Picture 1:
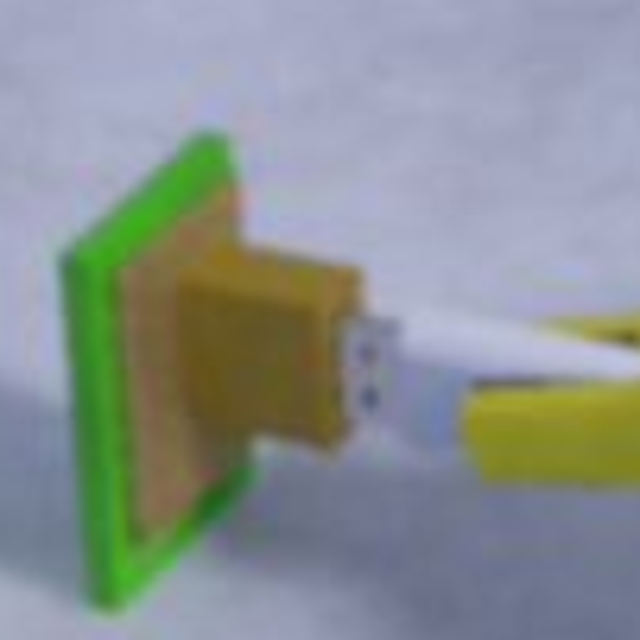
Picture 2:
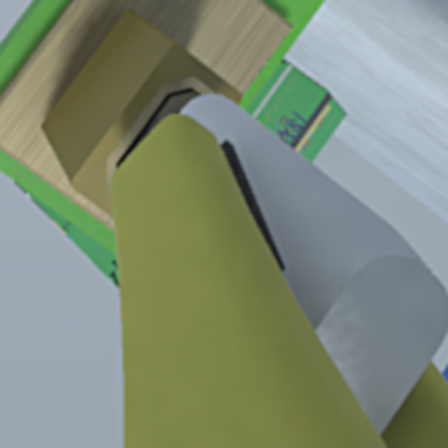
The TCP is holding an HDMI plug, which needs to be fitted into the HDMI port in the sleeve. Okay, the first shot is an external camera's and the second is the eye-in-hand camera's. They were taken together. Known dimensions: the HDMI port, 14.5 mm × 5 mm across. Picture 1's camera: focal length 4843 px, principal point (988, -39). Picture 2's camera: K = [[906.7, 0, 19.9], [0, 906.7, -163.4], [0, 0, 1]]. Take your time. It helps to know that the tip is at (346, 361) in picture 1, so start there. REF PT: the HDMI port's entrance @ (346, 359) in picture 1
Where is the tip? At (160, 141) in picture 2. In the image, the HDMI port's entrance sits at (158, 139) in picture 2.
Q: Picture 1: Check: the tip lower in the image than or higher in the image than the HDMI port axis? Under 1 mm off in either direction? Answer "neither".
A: neither
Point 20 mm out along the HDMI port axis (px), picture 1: (495, 390)
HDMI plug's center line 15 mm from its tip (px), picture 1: (458, 385)
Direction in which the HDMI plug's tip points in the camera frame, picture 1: [-0.93, -0.17, 0.32]
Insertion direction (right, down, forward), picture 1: [-0.93, -0.16, 0.32]
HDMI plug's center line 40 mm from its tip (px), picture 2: (329, 330)
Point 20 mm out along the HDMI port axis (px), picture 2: (221, 212)
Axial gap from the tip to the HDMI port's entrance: 0 mm
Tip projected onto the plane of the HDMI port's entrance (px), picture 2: (159, 140)
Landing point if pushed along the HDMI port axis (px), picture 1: (345, 360)

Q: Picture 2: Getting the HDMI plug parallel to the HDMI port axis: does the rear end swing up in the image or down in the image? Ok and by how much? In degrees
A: Down, 0.2°
